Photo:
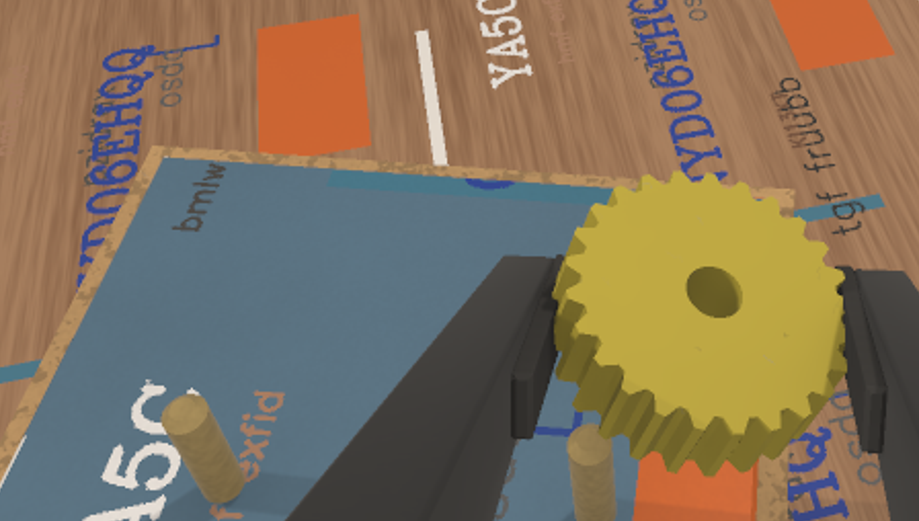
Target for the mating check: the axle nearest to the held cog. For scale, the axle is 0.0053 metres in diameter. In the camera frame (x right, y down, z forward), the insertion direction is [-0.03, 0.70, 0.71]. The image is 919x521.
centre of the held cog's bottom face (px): [688, 338]
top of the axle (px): [589, 439]
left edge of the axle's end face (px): [576, 440]
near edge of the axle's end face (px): [589, 451]
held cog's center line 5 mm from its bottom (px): [702, 312]
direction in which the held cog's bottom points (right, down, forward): [-0.30, 0.67, 0.68]
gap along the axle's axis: 22.4 mm
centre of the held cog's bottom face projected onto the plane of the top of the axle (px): [685, 442]
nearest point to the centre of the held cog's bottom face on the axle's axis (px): [579, 334]

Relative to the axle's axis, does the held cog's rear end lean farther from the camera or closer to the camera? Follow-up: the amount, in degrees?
closer, 1°

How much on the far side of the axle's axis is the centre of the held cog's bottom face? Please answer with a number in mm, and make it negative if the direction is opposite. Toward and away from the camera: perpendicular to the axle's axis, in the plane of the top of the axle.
-1.0

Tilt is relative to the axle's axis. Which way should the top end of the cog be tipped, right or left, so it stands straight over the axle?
It should be tipped left.

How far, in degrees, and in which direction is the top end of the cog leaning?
16° to the right
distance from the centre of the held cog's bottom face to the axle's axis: 11.3 mm
